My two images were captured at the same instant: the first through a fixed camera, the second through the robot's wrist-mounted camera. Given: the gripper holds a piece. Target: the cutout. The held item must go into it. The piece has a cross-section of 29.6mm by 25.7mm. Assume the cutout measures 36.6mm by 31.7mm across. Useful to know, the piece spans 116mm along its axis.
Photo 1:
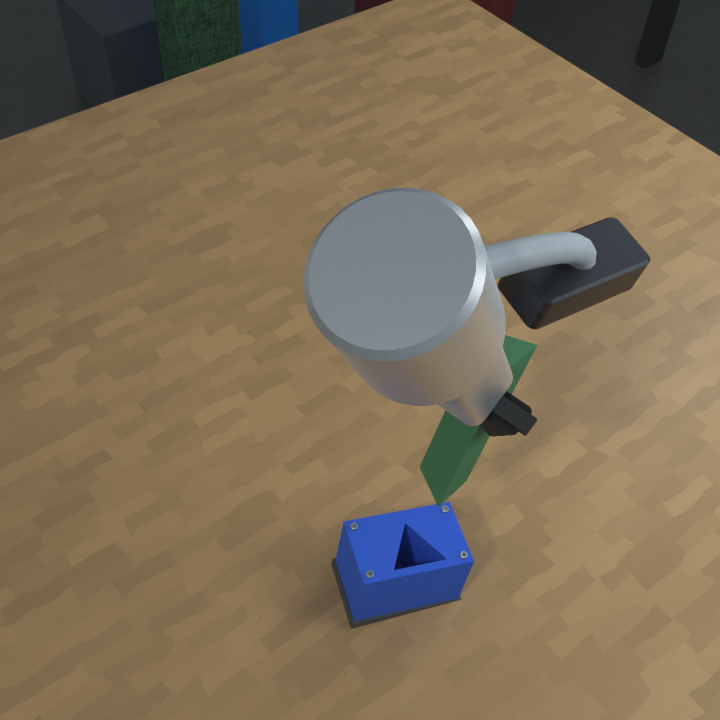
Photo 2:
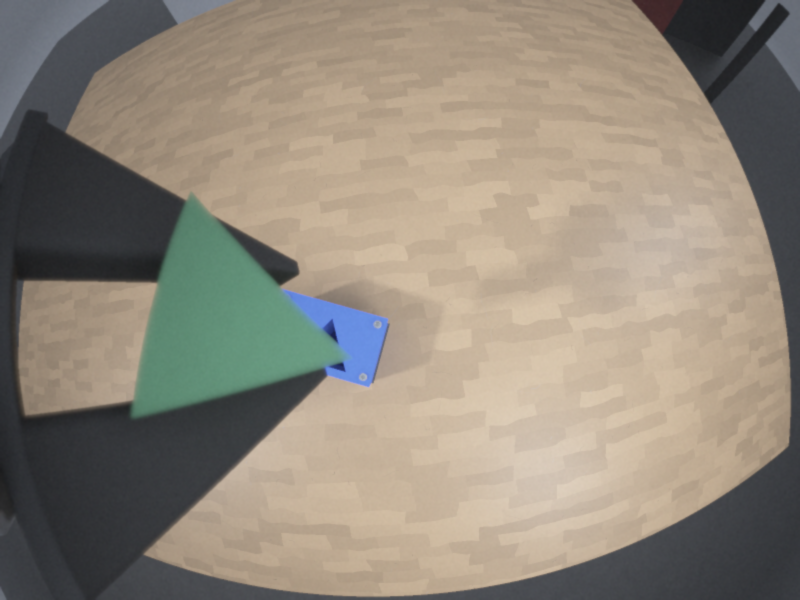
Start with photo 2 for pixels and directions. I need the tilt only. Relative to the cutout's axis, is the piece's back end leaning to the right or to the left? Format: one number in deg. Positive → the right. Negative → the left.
7
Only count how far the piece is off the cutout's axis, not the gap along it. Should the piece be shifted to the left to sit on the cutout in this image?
Yes
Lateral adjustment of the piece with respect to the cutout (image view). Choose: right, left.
Left
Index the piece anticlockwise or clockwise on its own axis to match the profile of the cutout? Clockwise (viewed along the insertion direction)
Clockwise
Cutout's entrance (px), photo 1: (415, 550)
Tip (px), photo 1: (441, 484)
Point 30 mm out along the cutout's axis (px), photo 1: (423, 525)
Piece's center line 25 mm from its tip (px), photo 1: (454, 458)
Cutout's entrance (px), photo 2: (323, 349)
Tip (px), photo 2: (309, 342)
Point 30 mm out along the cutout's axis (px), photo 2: (314, 348)
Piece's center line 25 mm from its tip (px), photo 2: (302, 341)
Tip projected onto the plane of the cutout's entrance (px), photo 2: (332, 346)
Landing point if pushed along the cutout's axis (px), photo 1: (421, 544)
